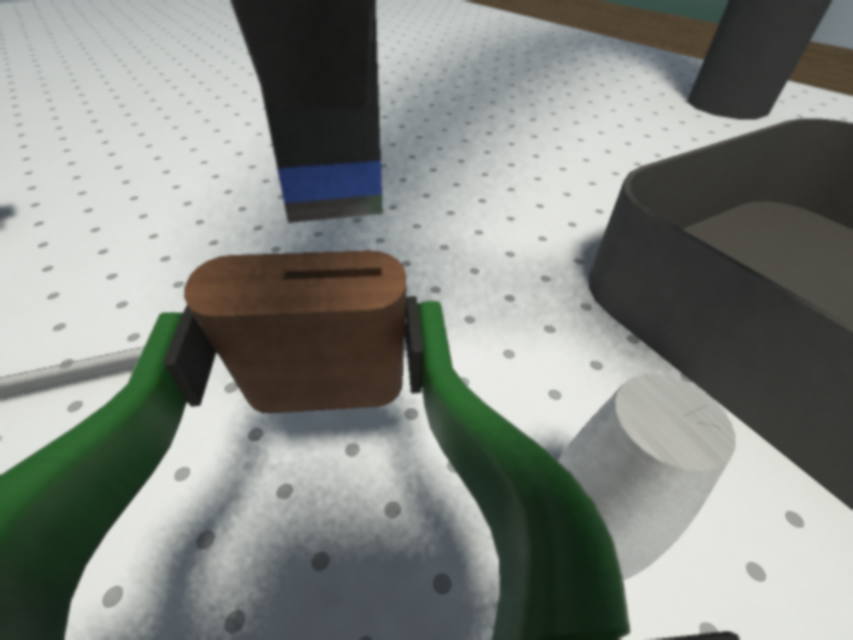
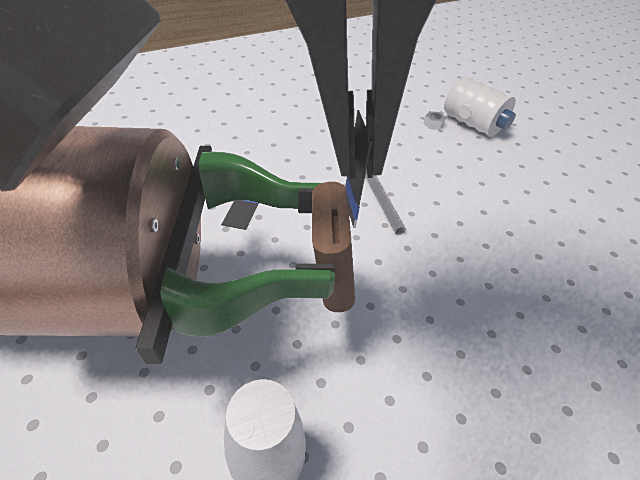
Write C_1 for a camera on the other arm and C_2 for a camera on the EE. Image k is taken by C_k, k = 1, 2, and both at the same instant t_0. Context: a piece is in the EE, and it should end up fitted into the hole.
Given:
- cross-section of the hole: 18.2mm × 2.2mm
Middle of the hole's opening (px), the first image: [332, 272]
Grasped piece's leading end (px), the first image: [336, 217]
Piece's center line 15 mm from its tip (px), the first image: [326, 133]
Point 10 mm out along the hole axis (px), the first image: [325, 232]
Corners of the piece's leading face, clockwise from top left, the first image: [287, 220], [382, 211], [383, 214], [287, 223]
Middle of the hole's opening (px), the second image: [335, 225]
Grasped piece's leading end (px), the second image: [349, 211]
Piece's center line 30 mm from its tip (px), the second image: [361, 141]
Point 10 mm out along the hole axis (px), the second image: [333, 206]
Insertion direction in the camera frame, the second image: [0.10, 0.66, 0.74]
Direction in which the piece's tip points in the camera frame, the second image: [-0.07, 0.67, 0.74]
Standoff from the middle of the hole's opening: 8.3 mm
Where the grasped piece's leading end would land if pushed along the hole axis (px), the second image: [350, 226]
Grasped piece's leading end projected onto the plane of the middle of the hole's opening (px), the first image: [340, 249]

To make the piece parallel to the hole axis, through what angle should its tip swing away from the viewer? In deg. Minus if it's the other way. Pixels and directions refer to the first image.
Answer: 9.7

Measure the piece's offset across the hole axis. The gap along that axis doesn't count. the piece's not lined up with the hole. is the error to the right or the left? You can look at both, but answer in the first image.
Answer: to the right

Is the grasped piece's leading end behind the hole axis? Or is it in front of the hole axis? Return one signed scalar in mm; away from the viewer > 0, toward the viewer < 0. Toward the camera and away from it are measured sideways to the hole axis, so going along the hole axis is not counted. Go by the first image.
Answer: 5.6

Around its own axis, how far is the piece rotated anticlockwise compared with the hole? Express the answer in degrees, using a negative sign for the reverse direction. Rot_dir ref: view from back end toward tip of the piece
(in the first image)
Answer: 7.9

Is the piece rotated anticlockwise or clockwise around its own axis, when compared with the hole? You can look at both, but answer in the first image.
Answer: Anticlockwise

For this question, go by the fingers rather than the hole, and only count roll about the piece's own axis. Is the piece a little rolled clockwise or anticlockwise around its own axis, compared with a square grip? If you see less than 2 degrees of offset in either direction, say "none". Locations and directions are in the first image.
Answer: Anticlockwise

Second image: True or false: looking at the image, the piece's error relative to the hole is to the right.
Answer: True
